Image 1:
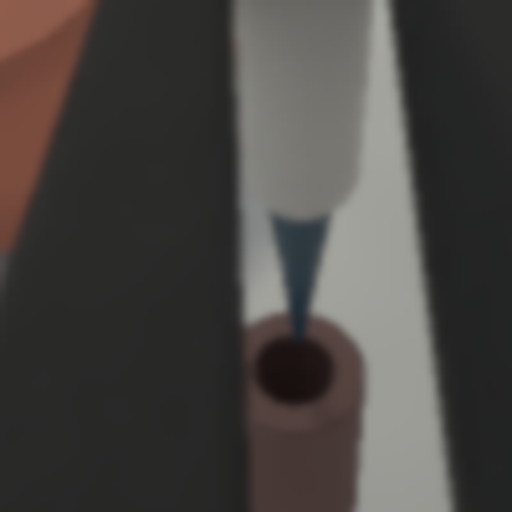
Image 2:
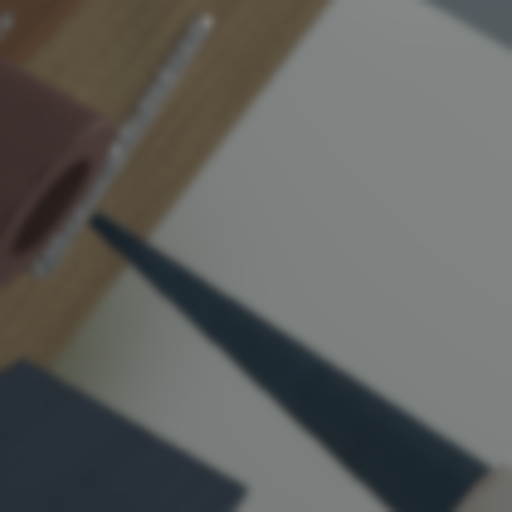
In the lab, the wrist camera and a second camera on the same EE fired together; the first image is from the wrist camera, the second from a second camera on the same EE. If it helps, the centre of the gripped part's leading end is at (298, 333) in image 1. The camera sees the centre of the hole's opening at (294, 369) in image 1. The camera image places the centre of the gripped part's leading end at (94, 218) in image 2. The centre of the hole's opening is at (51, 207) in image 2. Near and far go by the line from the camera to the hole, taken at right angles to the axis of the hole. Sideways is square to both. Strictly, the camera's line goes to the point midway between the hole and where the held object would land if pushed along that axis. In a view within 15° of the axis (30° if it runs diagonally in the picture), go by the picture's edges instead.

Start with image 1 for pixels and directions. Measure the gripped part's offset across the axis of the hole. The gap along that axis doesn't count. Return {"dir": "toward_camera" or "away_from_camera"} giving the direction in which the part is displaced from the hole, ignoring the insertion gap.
{"dir": "away_from_camera"}

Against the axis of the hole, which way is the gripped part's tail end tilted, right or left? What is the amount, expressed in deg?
0°

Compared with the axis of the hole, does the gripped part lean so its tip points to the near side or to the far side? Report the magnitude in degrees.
15° to the far side

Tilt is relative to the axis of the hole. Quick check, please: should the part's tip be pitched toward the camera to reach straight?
Yes

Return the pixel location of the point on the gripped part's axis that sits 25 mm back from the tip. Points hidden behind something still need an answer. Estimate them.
(300, 233)

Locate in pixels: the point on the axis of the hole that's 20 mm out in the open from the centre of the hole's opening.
(297, 244)

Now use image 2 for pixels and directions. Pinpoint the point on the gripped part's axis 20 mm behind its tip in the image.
(284, 368)

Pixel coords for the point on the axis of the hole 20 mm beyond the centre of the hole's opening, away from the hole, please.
(279, 338)

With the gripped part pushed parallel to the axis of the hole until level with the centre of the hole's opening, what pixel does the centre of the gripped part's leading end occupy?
(65, 201)

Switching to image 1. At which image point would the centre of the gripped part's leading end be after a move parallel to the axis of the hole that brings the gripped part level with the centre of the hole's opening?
(298, 348)

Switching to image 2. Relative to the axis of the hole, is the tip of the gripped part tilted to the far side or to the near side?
far side

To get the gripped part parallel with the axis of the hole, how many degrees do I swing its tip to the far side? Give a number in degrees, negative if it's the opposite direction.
-13

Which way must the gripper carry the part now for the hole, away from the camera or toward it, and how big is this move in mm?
Toward the camera, 2.3 mm.

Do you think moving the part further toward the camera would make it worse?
No
